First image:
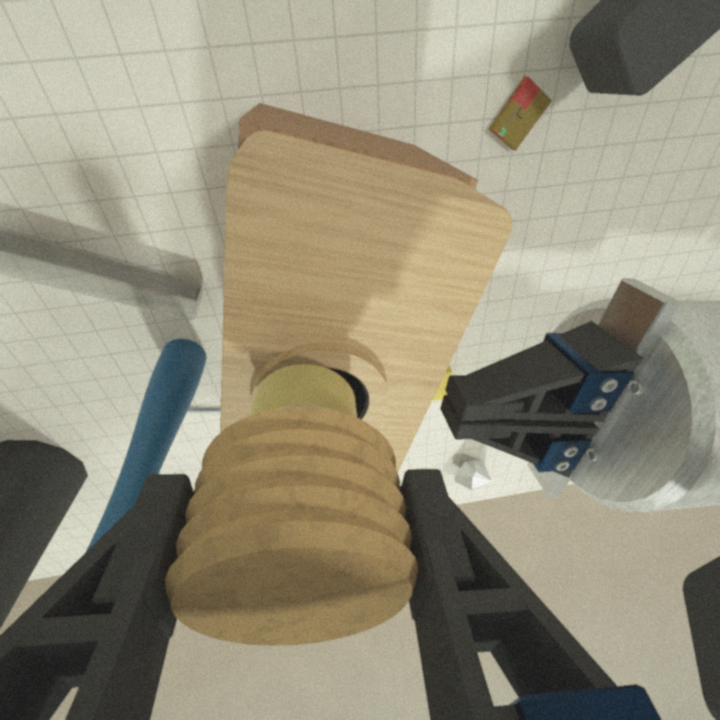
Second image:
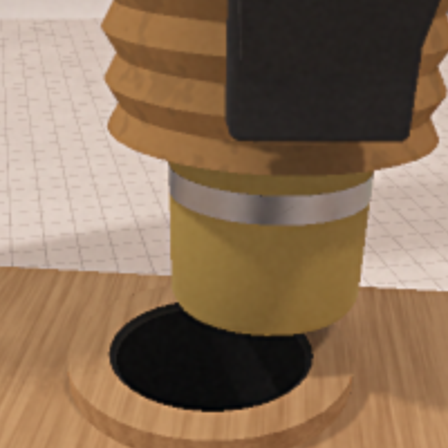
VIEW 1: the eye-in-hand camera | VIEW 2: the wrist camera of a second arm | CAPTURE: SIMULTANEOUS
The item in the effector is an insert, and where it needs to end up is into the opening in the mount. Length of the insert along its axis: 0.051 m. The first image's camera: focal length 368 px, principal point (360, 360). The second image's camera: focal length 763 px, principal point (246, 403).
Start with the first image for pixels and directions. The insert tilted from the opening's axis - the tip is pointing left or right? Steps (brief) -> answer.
Tip at (305, 401)
50 mm back along its center line: (296, 601)
If it were straight, that would be at (313, 600)
The difference has a component of 16.4 px left
At about 5.89 px/mm, that's 16.4 / 5.89 = 2.8 mm
Its back end leans asin(2.8 / 50) = 3° that way, so its tip points right
=> Right
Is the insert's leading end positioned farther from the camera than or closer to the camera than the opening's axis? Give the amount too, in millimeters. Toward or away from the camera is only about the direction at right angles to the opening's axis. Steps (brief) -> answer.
The first image: tip at (305, 401), opening at (321, 405)
The second image: tip at (264, 293), opening at (211, 349)
Let g be the gap along the axis, d the offset away from the first image's camera, and s the offset to the right in the first image
s ≈ -4.7 mm
In the first image it looks -1.6 mm out along the axis: 0.7 g + 0.71 d + 0.02 s = -1.6
In the second image it looks 7.8 mm across the axis (right is positive): -0.99 d + 0.13 s = 7.8
Solving: g = 6.5 mm, d = -8.5 mm
=> 8.5 mm closer
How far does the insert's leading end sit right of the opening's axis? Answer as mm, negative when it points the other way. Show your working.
Tip at (305, 401), opening at (321, 405)
Gap along the axis ≈ 6.5 mm
Pushed straight in, it lands at (304, 386)
Its miss has a component of 15.8 px left
Scale that way ≈ 3.34 px/mm
Offset = 15.8 / 3.34 = 4.7 mm
=> -4.7
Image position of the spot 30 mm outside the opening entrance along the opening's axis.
(329, 491)
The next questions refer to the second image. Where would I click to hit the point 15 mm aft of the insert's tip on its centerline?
(269, 195)
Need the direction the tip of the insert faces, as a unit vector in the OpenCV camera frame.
[-0.03, 0.83, 0.56]
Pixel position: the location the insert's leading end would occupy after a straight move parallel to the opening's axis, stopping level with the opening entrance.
(262, 330)
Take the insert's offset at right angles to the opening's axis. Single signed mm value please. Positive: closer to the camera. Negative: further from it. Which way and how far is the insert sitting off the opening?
-6.1
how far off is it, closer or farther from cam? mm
farther, 6.1 mm
